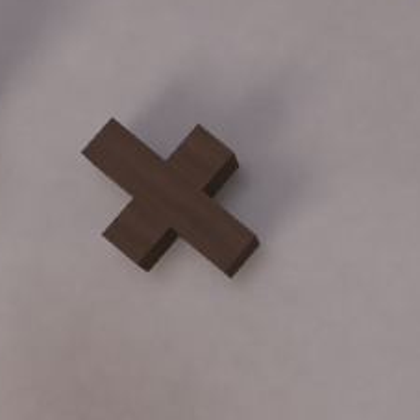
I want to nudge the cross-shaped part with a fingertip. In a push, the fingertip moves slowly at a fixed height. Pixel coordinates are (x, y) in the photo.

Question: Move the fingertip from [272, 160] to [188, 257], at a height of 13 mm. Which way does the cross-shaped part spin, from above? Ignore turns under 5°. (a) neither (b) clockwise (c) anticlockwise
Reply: b
